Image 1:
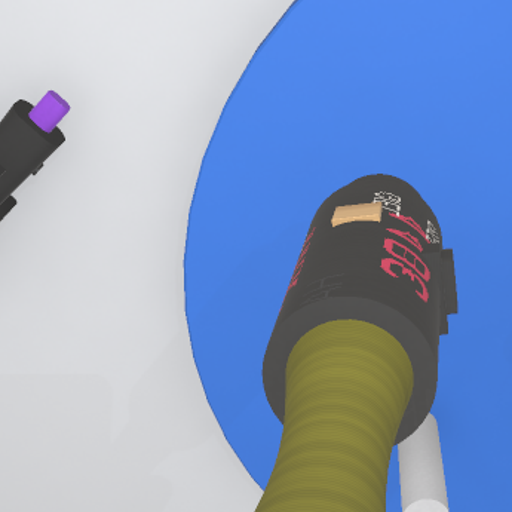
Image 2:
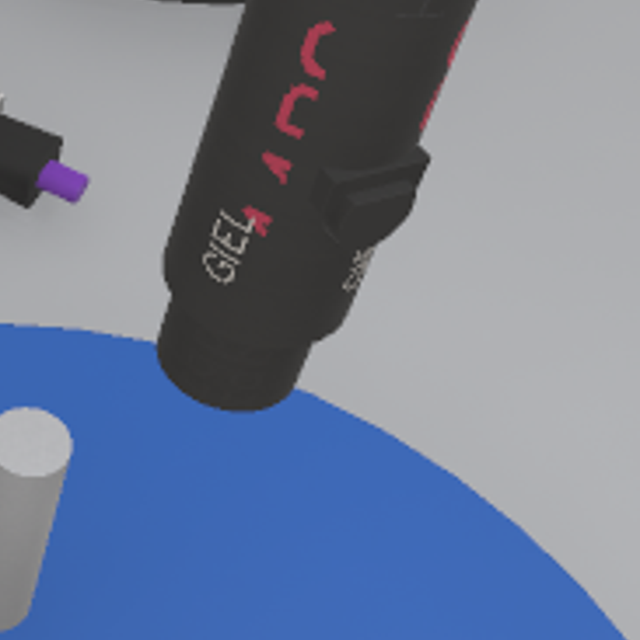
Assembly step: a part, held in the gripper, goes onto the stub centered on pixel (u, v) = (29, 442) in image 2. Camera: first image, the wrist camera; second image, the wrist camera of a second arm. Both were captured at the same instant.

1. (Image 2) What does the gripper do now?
Swing the part's tail end 5.4° toward the viewer, pivoting on its leading end. Shift the part 17.3 mm to the left and 17.4 mm toward the viewer. Then slide it straight on.
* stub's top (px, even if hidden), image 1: [405, 356]
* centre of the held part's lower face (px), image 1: [379, 222]
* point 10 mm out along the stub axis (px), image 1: [407, 385]
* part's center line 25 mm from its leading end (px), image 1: [369, 275]
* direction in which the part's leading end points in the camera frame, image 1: [0.07, -0.44, 0.90]
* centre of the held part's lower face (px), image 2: [226, 359]
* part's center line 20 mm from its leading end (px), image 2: [278, 220]
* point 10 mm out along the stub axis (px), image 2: [43, 383]
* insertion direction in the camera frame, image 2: [-0.10, 0.53, 0.84]
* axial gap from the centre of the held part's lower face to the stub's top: 0.9 mm
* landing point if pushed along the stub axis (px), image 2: [224, 364]
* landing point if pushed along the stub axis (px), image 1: [379, 220]
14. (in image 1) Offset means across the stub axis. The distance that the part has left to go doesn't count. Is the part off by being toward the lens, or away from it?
Toward the lens, 24.4 mm.
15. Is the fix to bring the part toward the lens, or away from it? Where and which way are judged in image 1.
Away from the lens, 24.4 mm.
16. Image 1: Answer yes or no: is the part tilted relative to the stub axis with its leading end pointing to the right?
yes
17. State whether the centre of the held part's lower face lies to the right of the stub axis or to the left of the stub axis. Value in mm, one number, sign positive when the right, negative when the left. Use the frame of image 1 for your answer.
-2.5
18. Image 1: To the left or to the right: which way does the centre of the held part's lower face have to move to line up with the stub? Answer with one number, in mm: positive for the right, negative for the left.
2.5
